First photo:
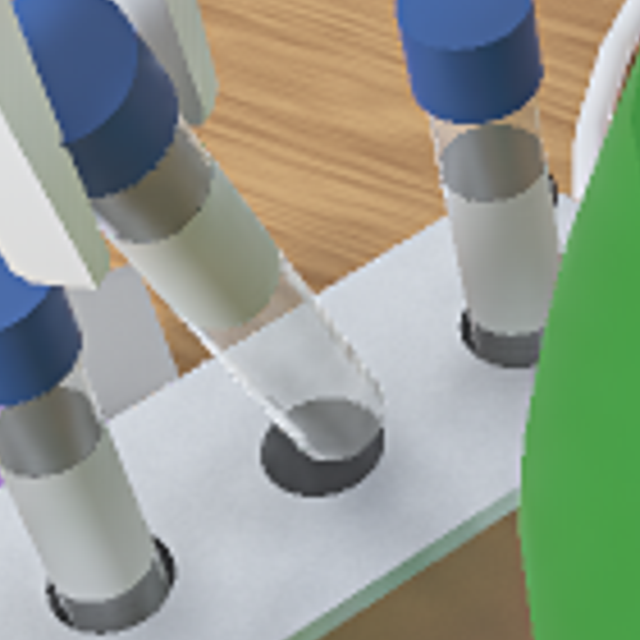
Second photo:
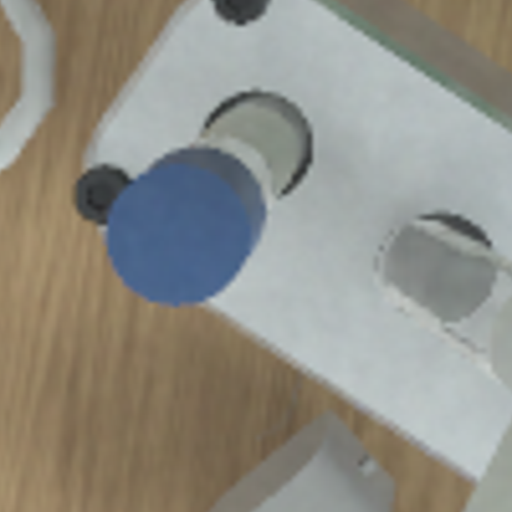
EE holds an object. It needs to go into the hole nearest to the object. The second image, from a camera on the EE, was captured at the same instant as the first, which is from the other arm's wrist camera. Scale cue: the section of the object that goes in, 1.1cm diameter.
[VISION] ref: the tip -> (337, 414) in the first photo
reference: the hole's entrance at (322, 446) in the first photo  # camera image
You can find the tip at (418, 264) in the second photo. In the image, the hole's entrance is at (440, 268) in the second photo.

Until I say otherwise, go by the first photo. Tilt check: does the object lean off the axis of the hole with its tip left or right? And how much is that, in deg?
9° right
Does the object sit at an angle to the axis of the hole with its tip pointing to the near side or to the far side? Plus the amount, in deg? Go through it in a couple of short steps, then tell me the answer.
Tip at (337, 414)
50 mm back along its center line: (189, 232)
If it were straight, that would be at (237, 61)
The difference has a component of 124.2 px to the near side
At about 7.81 px/mm, that's 124.2 / 7.81 = 15.9 mm
Its tail end leans asin(15.9 / 50) = 19° that way, so its tip points to the far side
Final answer: 19° to the far side
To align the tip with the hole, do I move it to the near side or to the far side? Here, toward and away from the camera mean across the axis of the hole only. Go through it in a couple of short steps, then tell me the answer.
The first photo: tip at (337, 414), hole at (322, 446)
The second photo: tip at (418, 264), hole at (440, 268)
Let g be the gap along the axis, d the offset away from the first photo's camera, and s the offset to the right in the first photo
s ≈ 2.5 mm
In the first photo it looks 2.9 mm out along the axis: 0.65 g + 0.76 d - 0.01 s = 2.9
In the second photo it looks -2.7 mm across the axis (right is positive): -0.69 d - 0.72 s = -2.7
Solving: g = 3.0 mm, d = 1.3 mm
Final answer: Near side
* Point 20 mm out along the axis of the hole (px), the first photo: (285, 322)
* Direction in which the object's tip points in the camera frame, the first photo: [0.13, 0.25, 0.96]
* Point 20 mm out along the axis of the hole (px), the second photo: (431, 314)
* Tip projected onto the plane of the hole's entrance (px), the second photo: (419, 258)
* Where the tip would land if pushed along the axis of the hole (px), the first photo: (342, 431)
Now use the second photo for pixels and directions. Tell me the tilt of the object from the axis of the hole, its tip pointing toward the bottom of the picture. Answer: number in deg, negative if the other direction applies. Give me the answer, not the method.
3
